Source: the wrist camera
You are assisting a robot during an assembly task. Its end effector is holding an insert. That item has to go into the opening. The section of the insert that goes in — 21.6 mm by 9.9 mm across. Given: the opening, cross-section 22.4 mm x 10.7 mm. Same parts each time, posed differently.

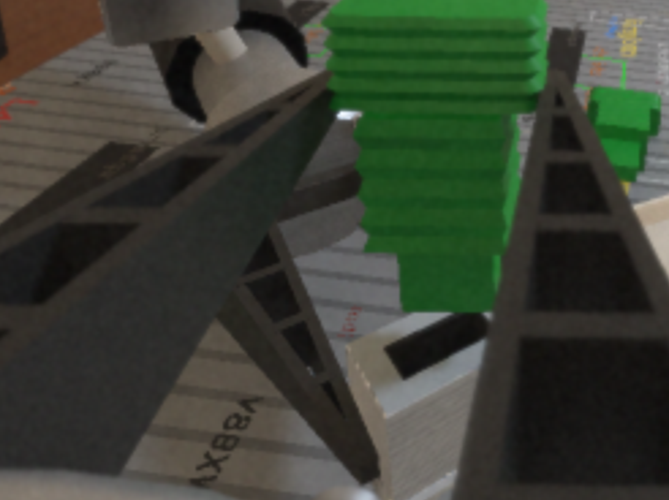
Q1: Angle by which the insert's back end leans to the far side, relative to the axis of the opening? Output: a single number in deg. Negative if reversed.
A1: -2
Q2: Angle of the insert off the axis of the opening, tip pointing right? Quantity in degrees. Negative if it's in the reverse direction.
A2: -1
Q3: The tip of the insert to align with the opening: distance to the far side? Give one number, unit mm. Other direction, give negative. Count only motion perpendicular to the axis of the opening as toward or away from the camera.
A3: -1.5
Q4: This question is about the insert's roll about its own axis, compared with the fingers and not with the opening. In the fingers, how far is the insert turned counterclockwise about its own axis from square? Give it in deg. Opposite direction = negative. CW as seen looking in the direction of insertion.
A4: 0
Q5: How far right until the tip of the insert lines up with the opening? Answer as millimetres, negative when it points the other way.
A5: -3.2
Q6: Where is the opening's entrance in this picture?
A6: (441, 339)

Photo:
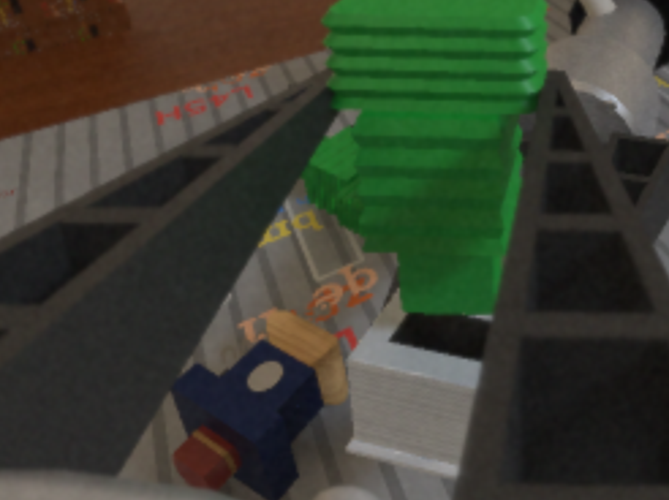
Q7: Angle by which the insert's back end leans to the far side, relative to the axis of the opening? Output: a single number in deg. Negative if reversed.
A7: 1
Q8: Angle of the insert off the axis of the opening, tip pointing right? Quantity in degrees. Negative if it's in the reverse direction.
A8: 0
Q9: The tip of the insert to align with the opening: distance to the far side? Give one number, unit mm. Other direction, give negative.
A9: -0.1
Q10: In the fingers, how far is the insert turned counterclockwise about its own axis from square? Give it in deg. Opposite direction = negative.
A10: -2
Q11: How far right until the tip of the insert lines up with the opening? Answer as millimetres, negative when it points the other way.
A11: -1.8
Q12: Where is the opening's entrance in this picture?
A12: (446, 332)

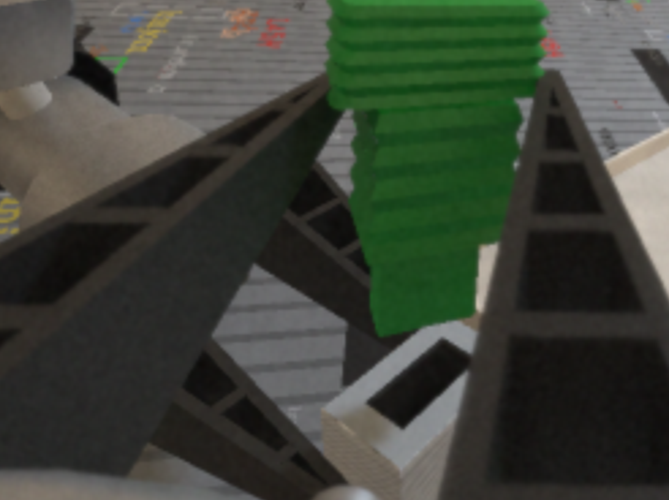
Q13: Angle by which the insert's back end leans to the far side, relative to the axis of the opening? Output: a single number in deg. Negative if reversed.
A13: 5
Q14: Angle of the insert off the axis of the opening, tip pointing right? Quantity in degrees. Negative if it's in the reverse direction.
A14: -5
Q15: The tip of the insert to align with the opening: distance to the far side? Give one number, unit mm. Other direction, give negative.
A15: 0.1
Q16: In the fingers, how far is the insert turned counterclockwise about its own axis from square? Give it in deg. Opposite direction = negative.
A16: 27
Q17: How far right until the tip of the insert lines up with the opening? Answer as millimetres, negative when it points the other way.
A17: 0.0
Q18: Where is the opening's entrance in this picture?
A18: (424, 380)

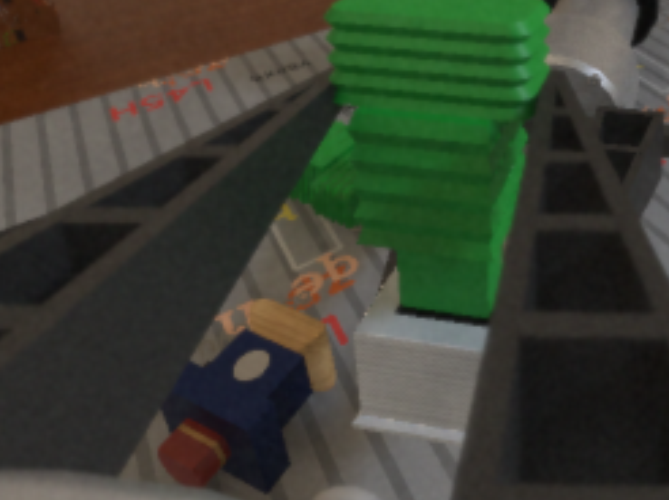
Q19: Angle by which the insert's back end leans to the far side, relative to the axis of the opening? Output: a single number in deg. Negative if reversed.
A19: 0
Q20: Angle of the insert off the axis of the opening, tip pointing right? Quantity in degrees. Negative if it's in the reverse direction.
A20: 0
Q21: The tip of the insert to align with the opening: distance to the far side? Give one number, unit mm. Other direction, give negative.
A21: 0.0
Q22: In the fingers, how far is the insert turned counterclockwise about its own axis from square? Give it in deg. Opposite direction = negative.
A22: -10
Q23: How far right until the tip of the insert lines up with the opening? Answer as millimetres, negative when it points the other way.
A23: 0.1
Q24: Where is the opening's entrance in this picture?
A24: (452, 301)

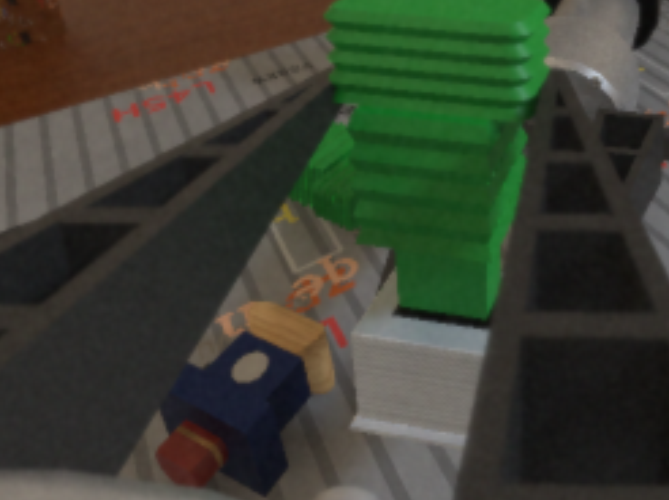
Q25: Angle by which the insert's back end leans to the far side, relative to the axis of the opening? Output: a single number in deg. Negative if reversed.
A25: 0
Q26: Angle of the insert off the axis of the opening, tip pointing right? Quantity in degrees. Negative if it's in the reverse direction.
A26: 0
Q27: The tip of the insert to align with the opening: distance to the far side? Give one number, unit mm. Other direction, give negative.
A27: -0.1
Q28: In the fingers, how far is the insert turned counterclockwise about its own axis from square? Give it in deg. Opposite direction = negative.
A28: -10
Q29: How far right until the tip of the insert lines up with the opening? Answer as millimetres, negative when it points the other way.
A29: 0.0
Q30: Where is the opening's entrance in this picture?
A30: (450, 303)

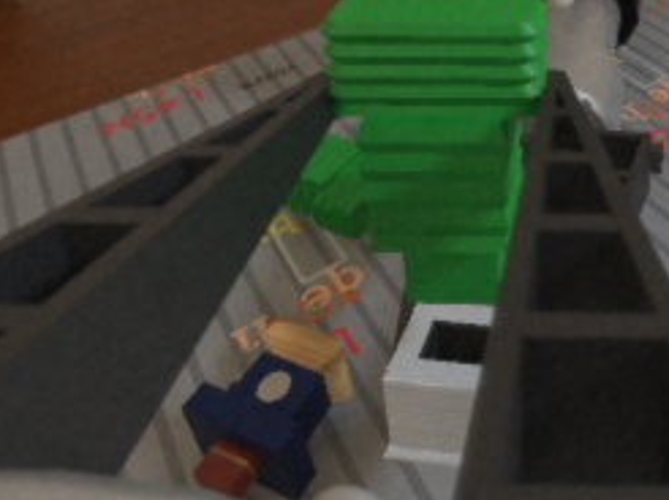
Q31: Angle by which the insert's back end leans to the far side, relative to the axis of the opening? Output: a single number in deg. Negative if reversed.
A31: 1
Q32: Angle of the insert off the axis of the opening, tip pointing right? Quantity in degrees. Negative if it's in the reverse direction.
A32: 0
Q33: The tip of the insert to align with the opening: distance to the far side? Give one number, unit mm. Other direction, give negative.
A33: 5.4
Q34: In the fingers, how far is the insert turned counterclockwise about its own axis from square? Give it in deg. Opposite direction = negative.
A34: 0
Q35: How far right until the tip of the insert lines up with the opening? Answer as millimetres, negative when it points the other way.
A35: 2.2
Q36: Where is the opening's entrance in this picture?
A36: (470, 343)

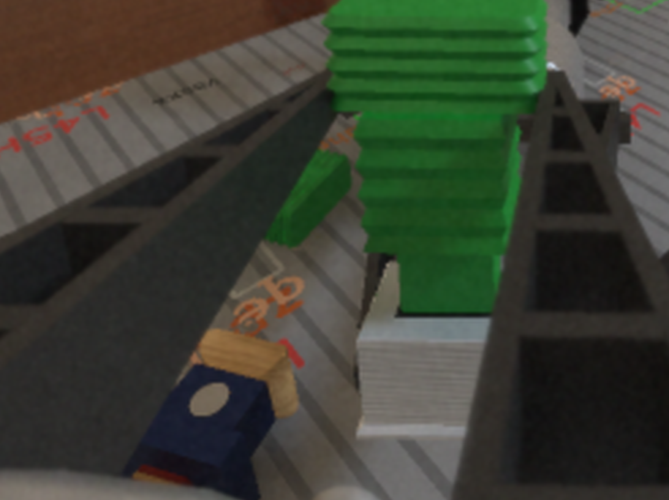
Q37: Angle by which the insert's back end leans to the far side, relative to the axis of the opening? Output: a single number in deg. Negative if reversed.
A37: 0
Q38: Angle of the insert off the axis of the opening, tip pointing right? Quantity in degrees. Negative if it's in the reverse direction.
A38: 0
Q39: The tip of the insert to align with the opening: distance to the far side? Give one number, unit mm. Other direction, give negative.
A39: 0.0
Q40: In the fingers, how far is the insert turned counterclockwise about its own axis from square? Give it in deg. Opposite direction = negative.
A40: 0
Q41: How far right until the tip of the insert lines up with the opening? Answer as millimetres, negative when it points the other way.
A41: 0.0
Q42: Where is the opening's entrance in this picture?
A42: (452, 298)

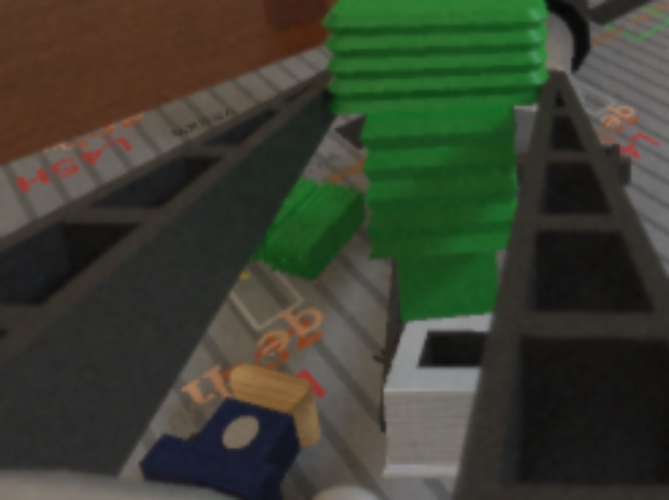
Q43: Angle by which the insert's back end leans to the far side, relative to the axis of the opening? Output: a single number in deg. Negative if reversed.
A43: 2
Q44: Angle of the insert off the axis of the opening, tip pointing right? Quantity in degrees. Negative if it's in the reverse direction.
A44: 0
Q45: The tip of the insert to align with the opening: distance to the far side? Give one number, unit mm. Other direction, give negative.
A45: 12.3
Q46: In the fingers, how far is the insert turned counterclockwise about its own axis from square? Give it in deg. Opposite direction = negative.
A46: 9
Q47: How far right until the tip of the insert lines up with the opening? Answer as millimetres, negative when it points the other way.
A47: 3.7
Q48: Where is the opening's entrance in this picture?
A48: (468, 349)
